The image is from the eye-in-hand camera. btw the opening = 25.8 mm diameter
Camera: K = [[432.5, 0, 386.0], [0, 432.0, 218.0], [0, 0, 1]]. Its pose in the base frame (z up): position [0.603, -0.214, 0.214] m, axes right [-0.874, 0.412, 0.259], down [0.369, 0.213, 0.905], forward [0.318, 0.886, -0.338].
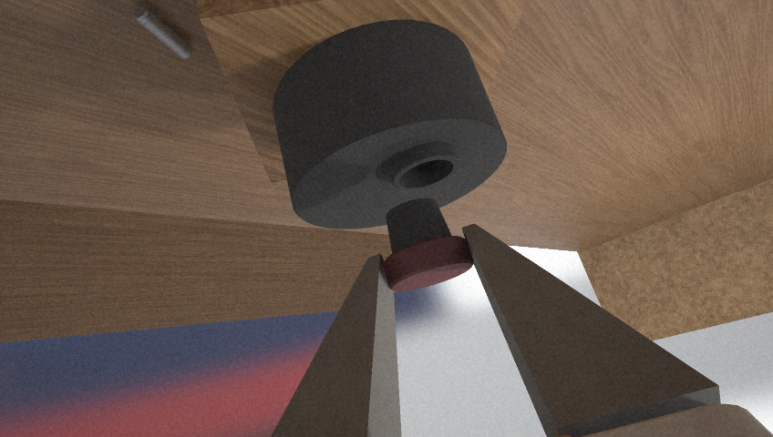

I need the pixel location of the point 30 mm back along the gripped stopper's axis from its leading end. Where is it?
(432, 277)
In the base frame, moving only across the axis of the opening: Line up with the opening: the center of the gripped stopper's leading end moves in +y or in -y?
+y
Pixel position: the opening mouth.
(426, 174)
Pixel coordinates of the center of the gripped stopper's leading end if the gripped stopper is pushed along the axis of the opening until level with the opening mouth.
(399, 173)
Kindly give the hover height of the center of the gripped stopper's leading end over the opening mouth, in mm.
18 mm
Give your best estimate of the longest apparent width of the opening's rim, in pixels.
57 px
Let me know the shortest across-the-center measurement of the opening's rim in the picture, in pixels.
23 px
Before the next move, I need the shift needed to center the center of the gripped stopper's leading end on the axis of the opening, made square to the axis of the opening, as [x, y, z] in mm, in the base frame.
[-8.3, 12.8, 0.0]
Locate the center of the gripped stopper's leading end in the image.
(411, 210)
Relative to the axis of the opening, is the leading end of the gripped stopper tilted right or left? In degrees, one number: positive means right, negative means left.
0
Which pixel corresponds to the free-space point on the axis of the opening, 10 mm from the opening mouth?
(432, 194)
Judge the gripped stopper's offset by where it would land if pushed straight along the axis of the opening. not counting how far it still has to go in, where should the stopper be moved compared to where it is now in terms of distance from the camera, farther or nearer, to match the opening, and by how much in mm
farther, 10 mm
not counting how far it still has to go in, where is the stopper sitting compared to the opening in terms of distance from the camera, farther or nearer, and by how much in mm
nearer, 10 mm
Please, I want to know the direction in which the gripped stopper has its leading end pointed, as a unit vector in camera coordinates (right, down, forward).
[-0.26, -0.90, 0.34]
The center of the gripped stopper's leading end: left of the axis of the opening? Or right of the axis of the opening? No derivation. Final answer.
Left
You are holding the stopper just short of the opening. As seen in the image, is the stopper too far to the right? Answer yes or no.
No
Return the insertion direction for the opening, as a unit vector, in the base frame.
[0.00, 0.00, -1.00]
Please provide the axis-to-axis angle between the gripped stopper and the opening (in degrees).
0°
